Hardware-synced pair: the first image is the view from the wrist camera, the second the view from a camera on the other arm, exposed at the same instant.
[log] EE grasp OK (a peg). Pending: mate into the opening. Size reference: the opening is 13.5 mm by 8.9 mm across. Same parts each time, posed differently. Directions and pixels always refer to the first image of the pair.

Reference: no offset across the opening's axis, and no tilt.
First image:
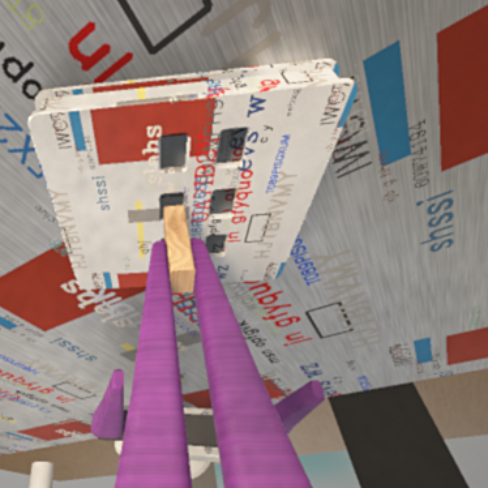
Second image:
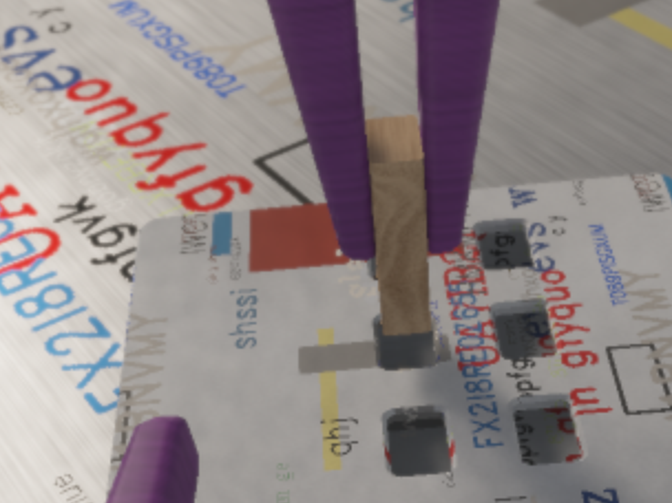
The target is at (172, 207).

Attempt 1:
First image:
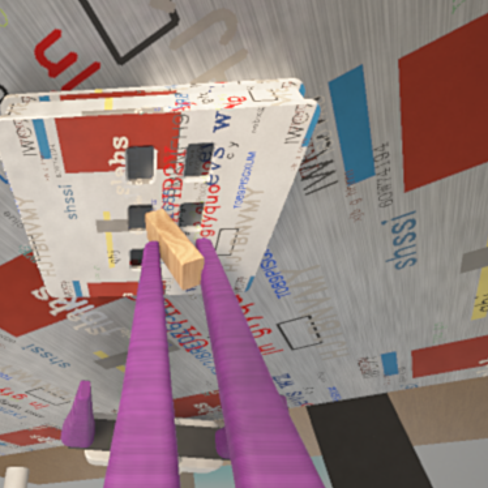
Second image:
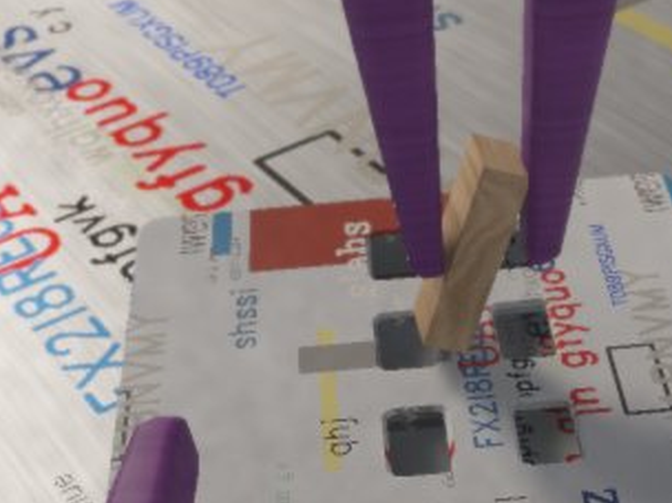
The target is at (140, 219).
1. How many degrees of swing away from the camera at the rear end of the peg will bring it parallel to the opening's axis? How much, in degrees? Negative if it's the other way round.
6
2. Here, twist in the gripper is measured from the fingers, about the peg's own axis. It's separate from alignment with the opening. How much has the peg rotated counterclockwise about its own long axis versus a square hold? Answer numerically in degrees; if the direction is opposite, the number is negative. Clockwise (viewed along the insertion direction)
1
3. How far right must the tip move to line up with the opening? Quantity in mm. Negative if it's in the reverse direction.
-5
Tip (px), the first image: (155, 224)

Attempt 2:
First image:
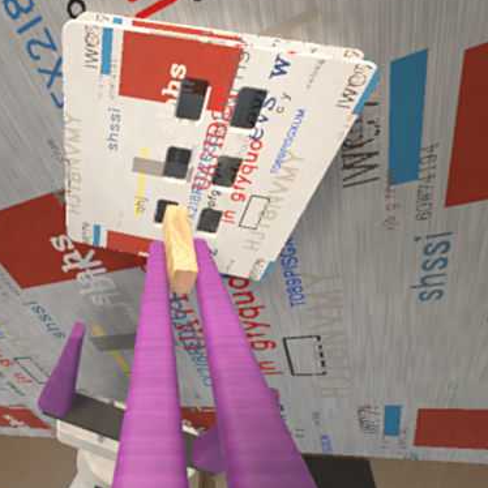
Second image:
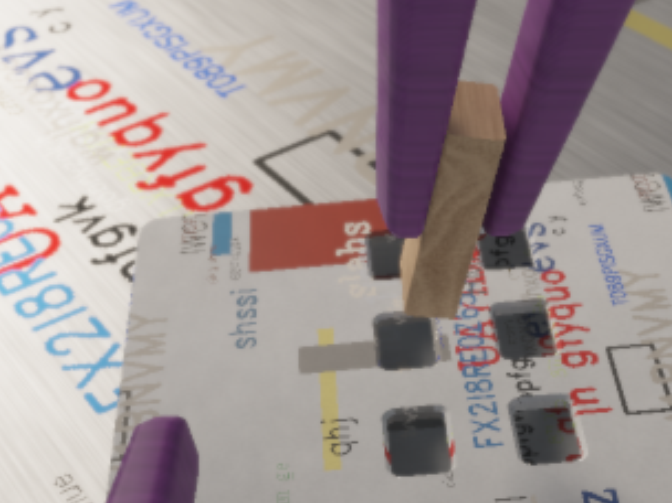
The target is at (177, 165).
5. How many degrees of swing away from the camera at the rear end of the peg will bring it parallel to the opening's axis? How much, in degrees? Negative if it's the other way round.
-6
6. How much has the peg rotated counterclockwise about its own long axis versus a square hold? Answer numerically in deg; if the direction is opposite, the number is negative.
-11
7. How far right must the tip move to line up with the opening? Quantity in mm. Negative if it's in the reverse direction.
-3
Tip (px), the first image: (173, 218)
